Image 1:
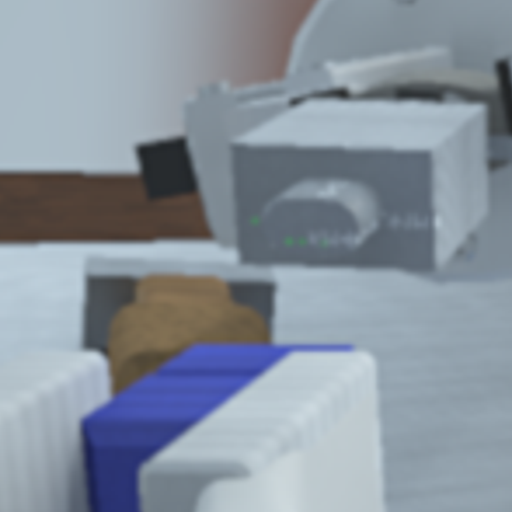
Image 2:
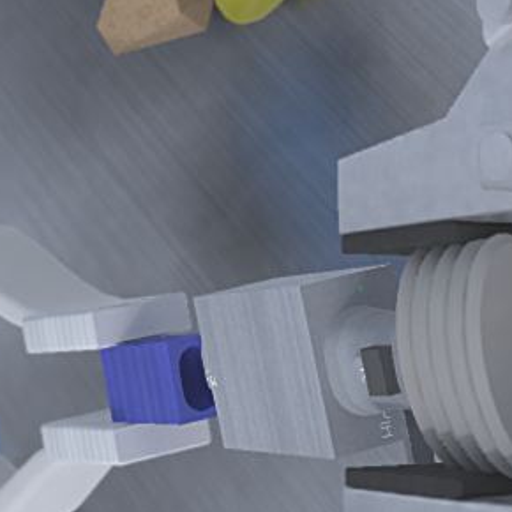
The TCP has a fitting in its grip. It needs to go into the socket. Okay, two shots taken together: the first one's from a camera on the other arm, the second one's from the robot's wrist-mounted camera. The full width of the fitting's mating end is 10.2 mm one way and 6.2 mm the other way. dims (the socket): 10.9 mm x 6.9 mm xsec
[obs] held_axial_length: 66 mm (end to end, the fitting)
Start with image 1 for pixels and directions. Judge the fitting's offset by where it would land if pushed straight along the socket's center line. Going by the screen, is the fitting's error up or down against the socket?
The error is up on the screen.
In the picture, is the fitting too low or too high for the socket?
It's too high in the picture.
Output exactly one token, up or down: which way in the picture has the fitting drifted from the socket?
up
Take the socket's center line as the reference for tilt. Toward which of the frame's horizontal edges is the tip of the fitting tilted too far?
Toward the bottom edge
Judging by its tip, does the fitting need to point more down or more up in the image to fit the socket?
up
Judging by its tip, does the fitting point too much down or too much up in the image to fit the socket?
down
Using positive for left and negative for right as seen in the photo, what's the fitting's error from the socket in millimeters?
+4.1 mm
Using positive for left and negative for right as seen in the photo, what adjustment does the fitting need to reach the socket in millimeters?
-4.1 mm
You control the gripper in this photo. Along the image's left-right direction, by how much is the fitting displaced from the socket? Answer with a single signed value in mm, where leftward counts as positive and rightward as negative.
+4.1 mm
